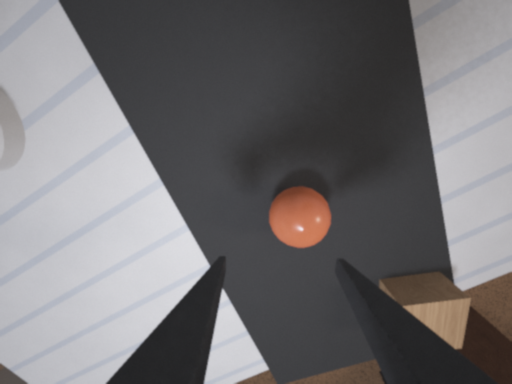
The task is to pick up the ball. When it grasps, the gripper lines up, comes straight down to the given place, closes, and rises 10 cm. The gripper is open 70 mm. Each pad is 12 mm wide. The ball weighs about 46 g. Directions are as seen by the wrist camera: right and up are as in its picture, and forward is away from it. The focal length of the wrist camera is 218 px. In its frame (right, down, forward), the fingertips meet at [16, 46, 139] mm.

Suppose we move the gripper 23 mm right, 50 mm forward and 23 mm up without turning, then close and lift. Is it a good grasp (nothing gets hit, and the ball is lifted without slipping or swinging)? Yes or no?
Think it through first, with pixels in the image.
Open fingertips: [260, 217] and [340, 219]
Their height above the table: 30 mm
Way in: clear.
The fingers overlap it by 23 mm from their tips.
Width at the pads: 51 mm
Once gripped, the pads press on it about 10° from head-on.
Weight: about 46 g
Center of mass: [299, 216], 0 mm horizontally from the middle of where it's gripped
The pads can hold that.
Answer: Yes
